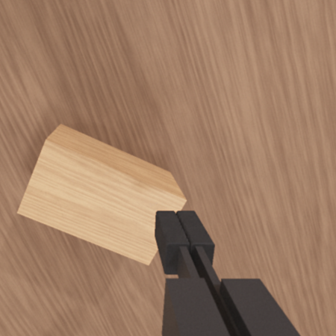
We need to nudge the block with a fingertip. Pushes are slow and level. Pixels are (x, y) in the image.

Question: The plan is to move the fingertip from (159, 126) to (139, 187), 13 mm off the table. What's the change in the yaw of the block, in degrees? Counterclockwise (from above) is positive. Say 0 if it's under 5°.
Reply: -27
